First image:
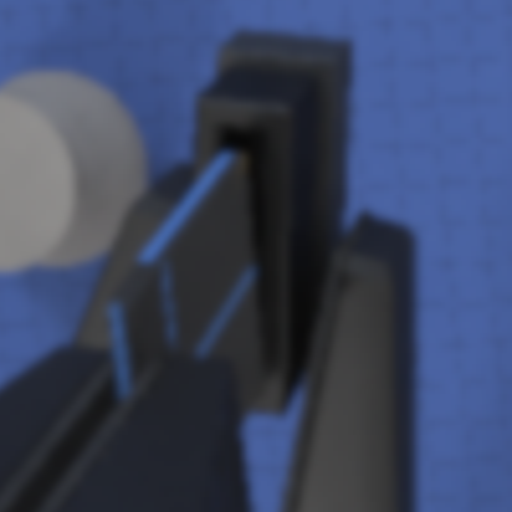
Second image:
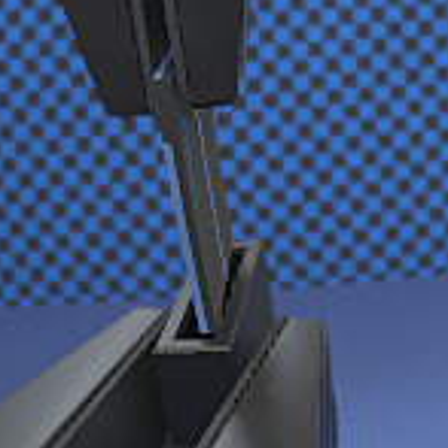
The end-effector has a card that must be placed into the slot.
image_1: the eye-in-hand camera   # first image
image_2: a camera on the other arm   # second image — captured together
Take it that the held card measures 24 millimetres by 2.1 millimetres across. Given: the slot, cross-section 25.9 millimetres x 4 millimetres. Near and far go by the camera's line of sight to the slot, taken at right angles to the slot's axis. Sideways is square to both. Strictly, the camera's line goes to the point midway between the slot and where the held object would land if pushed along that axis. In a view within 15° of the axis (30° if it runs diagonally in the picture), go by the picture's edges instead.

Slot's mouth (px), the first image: [238, 263]
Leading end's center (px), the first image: [244, 272]
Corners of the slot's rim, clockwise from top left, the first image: [219, 128], [261, 133], [257, 390], [217, 385]
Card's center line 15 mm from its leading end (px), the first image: [198, 343]
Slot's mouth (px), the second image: [213, 289]
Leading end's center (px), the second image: [218, 282]
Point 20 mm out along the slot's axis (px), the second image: [194, 142]
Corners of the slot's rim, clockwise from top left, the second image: [215, 248], [243, 247], [211, 337], [178, 337]
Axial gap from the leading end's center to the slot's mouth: 1.1 mm
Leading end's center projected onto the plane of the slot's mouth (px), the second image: [219, 290]
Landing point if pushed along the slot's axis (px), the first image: [246, 268]
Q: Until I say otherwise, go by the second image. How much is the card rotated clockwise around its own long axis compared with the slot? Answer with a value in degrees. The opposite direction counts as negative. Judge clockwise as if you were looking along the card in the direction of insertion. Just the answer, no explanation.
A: -4
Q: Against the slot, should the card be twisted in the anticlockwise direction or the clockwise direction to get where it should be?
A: clockwise
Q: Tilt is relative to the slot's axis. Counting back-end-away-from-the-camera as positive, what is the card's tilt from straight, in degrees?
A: -4 degrees
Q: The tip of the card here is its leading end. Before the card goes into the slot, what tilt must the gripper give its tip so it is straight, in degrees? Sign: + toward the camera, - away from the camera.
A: +4°
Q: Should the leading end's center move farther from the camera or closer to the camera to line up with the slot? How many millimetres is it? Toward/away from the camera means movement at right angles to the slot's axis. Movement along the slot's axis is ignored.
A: Farther, 0.6 mm
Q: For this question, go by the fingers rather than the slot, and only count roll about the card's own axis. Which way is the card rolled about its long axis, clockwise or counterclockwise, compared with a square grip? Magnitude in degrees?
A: Clockwise, 1°
